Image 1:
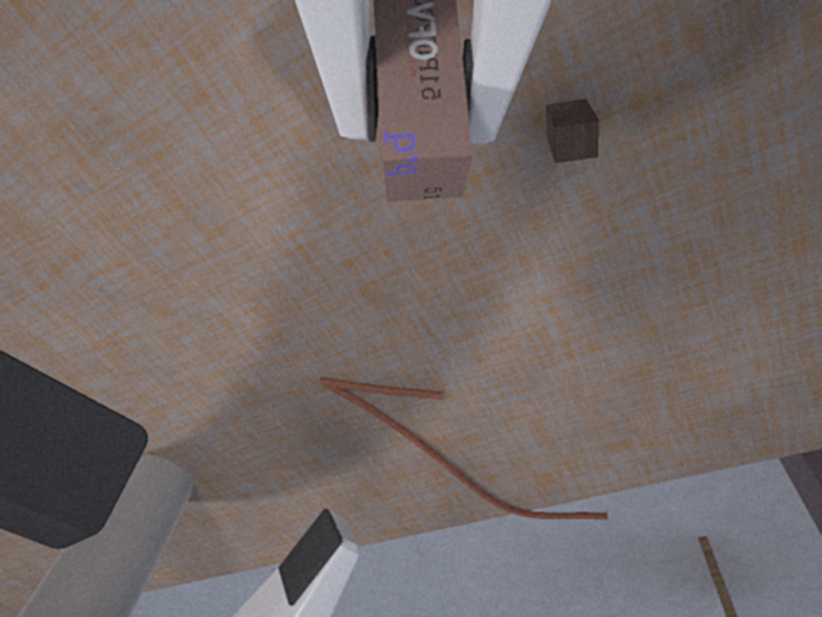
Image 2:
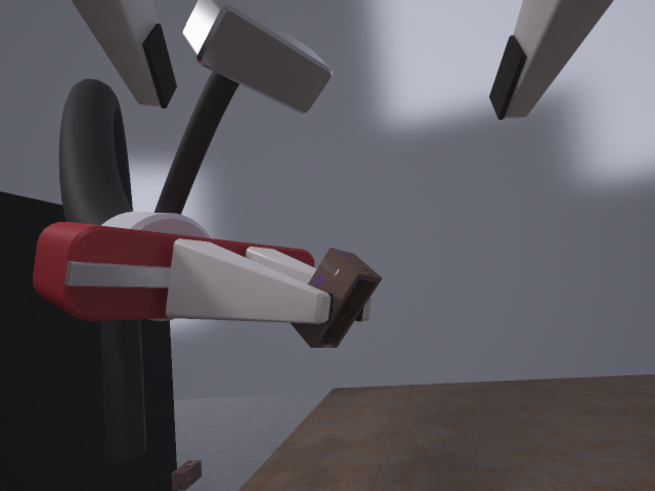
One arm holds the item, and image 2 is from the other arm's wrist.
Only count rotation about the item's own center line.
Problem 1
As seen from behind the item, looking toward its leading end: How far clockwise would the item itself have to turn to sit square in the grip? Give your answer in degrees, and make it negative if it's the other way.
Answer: 6
